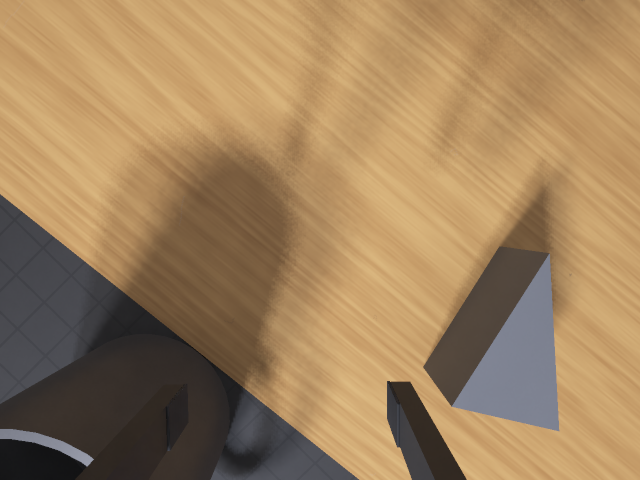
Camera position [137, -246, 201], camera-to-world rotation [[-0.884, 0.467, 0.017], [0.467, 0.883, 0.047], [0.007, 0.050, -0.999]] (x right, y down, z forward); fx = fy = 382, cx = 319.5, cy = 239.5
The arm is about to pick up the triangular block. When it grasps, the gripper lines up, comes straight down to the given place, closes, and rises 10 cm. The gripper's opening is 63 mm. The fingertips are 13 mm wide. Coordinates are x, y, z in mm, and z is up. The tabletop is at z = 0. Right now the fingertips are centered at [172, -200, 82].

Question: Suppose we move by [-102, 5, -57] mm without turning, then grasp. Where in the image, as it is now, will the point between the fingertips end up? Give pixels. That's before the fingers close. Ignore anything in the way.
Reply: [496, 250]

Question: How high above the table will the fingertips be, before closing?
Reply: 25 mm

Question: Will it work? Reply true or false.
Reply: true
